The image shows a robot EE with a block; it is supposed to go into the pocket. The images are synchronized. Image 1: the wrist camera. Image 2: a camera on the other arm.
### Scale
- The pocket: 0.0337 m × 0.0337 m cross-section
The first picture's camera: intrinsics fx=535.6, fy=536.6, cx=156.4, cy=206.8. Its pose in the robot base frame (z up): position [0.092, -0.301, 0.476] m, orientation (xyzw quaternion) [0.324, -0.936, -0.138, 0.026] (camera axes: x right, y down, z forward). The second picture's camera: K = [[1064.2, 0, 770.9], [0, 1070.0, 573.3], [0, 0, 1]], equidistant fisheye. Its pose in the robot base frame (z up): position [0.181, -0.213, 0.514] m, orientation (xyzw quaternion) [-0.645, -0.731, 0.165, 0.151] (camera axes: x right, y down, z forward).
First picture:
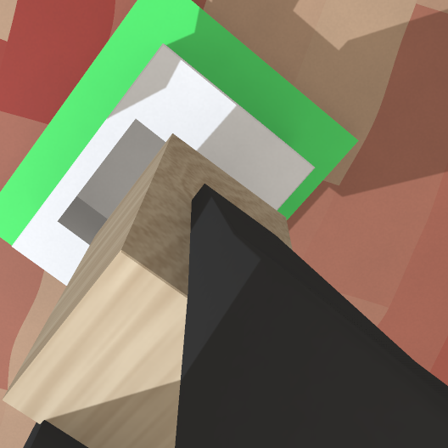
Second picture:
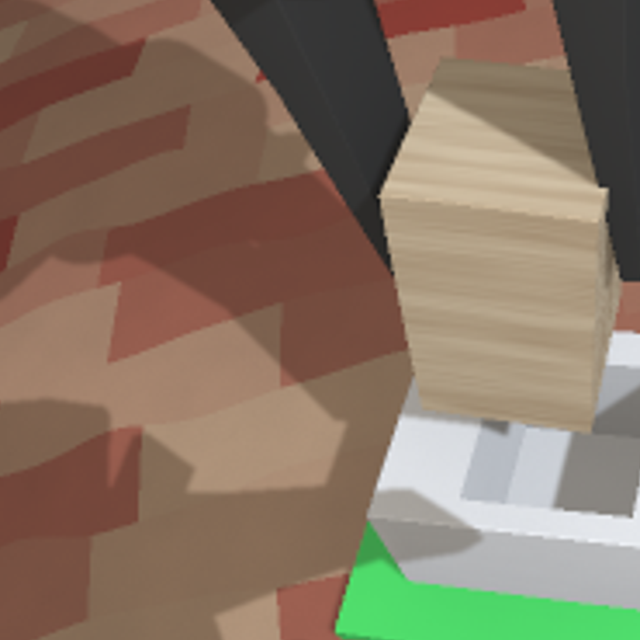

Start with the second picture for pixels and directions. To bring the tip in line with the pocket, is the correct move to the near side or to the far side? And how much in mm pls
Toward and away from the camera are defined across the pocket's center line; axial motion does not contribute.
near side, 9 mm

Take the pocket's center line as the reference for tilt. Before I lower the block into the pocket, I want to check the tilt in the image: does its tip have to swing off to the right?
Yes

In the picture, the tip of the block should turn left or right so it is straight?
right

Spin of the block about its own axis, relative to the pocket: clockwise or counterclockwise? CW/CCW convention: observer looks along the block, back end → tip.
counterclockwise

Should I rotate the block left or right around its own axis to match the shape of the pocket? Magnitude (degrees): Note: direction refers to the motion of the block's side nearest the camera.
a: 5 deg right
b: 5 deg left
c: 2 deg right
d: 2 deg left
d

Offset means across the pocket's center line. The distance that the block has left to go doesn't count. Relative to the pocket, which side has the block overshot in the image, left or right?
Left

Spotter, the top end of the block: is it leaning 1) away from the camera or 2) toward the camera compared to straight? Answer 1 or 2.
2
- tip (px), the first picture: (187, 226)
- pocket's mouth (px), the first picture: (148, 211)
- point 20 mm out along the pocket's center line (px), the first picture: (143, 237)
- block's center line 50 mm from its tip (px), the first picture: (156, 371)
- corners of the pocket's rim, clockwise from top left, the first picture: (135, 118), (241, 201), (159, 296), (57, 221)
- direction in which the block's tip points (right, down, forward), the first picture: [0.14, -0.38, 0.91]
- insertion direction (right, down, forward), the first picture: [0.04, -0.27, 0.96]
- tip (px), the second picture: (523, 351)
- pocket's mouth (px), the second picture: (563, 432)
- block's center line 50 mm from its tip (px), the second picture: (514, 155)
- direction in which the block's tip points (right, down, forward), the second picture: [-0.16, 0.41, 0.90]
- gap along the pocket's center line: 15 mm
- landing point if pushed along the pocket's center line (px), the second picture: (537, 398)
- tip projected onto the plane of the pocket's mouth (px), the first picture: (186, 207)

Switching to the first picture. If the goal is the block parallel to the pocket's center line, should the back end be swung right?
yes

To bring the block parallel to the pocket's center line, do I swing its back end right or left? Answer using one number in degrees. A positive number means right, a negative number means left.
5
